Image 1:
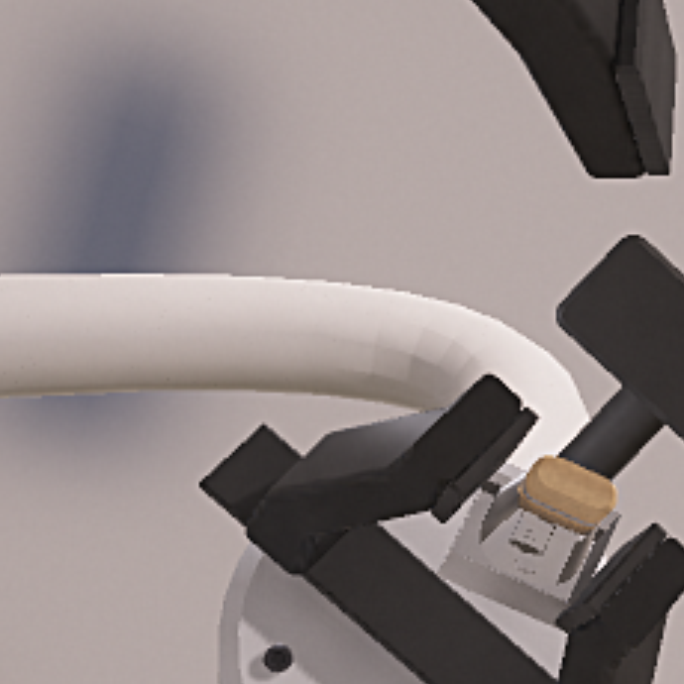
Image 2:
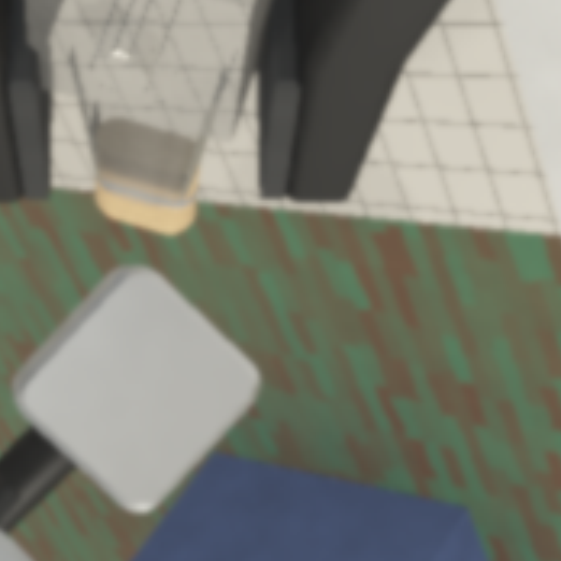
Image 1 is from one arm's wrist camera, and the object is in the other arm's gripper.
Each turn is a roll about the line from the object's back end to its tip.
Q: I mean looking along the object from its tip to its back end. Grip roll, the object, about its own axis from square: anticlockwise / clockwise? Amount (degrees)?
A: anticlockwise, 17.5°
